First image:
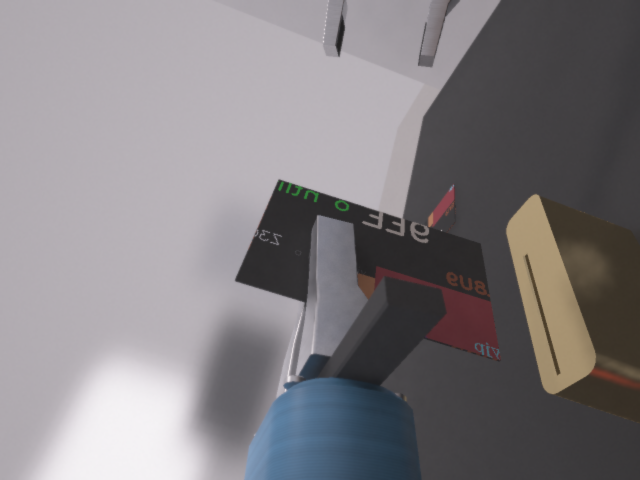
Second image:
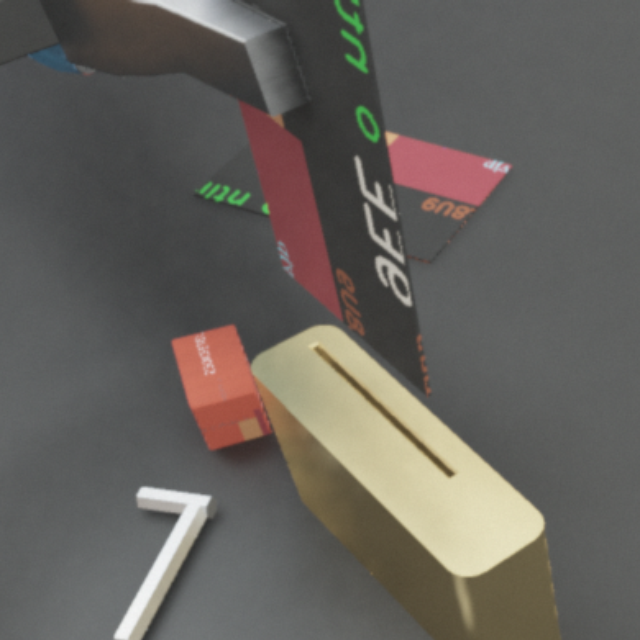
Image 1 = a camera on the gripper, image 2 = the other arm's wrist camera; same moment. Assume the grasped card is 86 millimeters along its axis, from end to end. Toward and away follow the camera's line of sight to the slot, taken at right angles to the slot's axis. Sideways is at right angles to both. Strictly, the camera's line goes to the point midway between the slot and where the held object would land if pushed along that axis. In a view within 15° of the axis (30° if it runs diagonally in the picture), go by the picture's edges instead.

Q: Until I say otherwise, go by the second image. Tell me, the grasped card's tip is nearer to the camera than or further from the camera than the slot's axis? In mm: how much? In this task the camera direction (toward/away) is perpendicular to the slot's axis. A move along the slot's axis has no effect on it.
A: Further, 2.7 mm
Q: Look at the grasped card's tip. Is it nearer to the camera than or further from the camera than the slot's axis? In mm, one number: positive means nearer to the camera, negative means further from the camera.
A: -2.7
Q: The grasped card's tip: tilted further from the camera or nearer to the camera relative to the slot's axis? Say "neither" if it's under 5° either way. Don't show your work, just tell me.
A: neither
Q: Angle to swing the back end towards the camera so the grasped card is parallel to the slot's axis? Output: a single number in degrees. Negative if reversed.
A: +1.0
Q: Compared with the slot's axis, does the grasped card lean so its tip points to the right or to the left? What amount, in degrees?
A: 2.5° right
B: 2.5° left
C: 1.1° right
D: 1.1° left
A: B
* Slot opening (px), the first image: [538, 306]
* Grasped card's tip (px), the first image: [489, 294]
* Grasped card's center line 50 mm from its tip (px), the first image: [357, 253]
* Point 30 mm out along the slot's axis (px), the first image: [464, 280]
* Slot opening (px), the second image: [380, 406]
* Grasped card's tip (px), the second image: [354, 330]
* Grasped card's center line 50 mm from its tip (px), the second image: [305, 113]
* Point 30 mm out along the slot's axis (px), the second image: [351, 302]
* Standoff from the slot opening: 20.5 mm
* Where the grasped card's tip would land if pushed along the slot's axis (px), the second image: [374, 399]
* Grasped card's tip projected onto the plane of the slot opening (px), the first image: [540, 312]
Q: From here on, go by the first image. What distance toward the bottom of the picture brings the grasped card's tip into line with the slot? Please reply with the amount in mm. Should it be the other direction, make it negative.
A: -2.1
